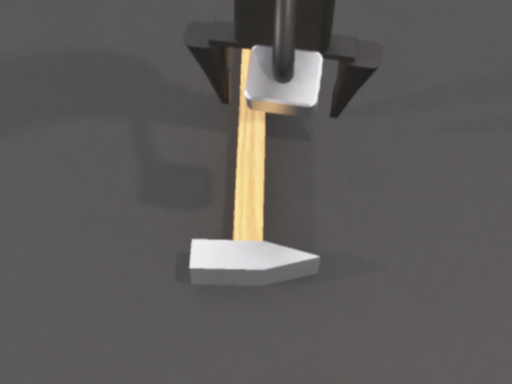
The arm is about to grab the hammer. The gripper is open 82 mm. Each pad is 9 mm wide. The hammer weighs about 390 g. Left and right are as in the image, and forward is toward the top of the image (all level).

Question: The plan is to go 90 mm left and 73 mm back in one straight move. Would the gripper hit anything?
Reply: No.
